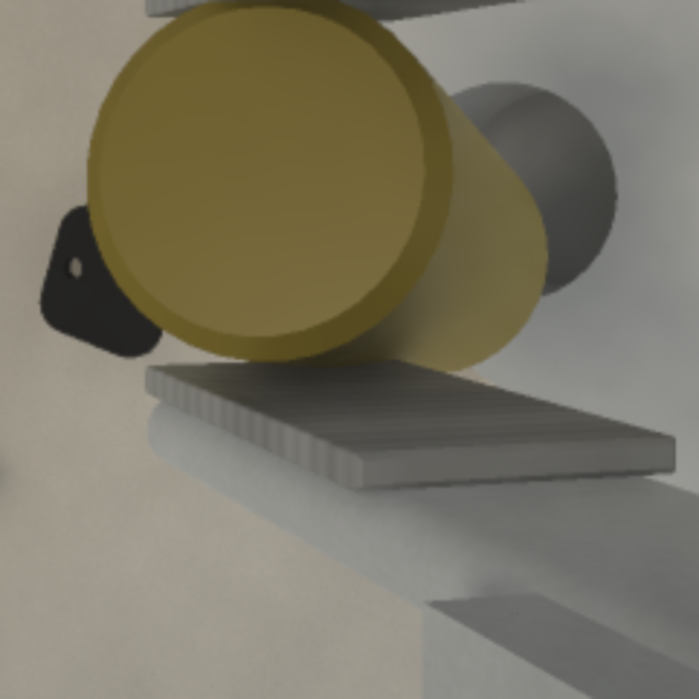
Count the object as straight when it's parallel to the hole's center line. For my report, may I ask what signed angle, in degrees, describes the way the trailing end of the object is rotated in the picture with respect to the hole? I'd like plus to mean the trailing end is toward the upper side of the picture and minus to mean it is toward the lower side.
+8°

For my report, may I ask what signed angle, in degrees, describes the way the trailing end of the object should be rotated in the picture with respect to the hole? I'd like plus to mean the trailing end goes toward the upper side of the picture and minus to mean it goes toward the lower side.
-8°

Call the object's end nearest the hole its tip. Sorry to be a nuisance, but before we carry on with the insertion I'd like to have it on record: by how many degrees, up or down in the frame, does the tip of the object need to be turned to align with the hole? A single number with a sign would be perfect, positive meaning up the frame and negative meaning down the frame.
+8°

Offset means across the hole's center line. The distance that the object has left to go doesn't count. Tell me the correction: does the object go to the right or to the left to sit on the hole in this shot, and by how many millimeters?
To the left, 2 millimeters

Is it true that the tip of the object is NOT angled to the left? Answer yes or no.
no

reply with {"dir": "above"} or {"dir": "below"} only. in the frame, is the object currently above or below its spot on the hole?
{"dir": "below"}
